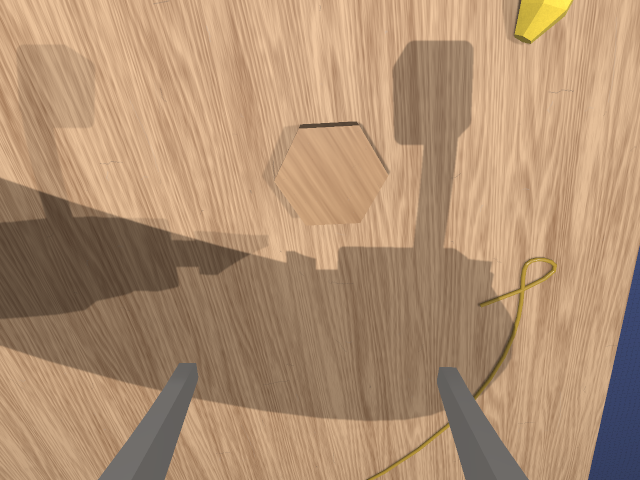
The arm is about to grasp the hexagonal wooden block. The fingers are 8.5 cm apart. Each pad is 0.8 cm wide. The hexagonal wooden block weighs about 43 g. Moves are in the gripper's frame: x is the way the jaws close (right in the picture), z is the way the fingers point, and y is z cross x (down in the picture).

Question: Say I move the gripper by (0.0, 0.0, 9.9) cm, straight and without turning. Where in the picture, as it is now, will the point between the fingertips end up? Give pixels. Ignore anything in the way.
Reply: (319, 248)

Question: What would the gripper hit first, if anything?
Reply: Nothing

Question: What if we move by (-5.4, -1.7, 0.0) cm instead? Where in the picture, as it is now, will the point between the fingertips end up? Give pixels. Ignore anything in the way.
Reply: (155, 329)

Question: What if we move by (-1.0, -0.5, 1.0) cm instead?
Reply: (291, 340)

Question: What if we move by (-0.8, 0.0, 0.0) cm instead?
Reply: (295, 371)

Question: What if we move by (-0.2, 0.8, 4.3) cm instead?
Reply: (315, 317)

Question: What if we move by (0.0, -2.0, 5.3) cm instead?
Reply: (319, 253)

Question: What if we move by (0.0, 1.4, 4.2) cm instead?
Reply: (319, 330)

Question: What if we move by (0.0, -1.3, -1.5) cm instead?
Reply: (317, 374)

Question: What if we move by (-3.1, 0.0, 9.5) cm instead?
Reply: (267, 250)
